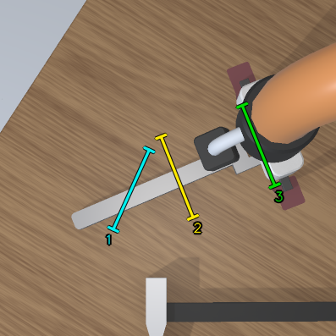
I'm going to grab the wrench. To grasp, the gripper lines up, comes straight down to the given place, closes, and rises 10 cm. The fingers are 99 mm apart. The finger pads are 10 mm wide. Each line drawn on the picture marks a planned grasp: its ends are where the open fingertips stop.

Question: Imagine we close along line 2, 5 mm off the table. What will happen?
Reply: It's held firmly, and lifts cleanly.
